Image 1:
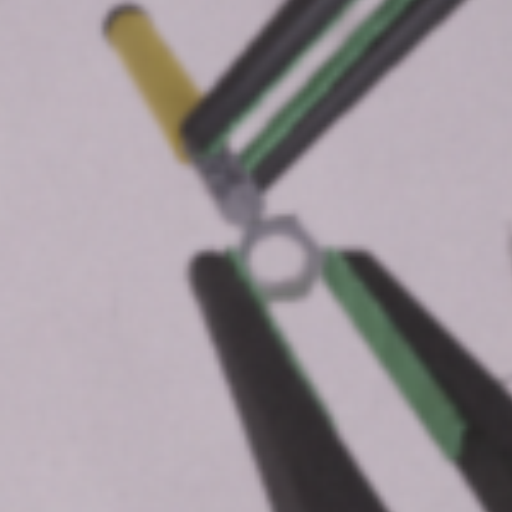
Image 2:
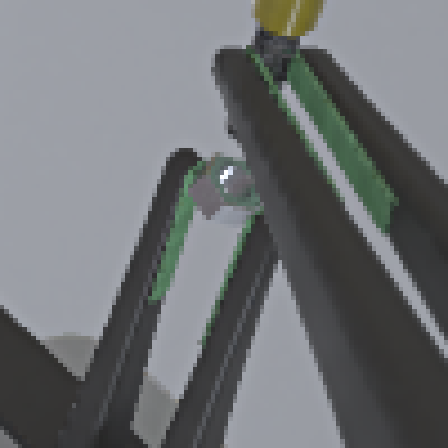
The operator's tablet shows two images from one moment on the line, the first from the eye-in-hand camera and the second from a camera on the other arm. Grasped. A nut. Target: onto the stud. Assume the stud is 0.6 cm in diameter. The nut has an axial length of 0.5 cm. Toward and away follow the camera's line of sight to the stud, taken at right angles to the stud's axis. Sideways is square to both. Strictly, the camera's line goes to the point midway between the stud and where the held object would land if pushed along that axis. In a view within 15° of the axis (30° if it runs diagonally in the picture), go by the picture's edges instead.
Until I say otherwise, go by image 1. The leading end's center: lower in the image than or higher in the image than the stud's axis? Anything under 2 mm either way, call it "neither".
neither

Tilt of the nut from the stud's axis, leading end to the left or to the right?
right

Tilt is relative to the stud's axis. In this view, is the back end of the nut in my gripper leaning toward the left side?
Yes

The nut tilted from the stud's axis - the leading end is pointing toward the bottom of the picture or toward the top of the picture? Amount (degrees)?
down, 14 degrees

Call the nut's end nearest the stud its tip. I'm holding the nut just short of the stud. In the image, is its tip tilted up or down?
Down

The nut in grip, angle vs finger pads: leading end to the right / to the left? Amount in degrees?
Unclear from this view: somewhere between 1 degree left and 28 degrees right. A closer look or another angle would help.

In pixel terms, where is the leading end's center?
[276, 255]

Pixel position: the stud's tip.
[243, 207]

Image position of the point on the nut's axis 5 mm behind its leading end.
[277, 262]

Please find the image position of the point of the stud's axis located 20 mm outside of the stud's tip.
[287, 276]

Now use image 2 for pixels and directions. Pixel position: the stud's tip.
[245, 129]

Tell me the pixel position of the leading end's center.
[236, 181]

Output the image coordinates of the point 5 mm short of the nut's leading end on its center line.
[217, 197]

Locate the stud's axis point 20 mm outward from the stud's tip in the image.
[218, 208]

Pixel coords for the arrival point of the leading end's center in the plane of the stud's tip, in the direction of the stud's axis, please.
[253, 130]

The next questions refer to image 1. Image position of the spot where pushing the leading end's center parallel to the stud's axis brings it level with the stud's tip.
[249, 213]
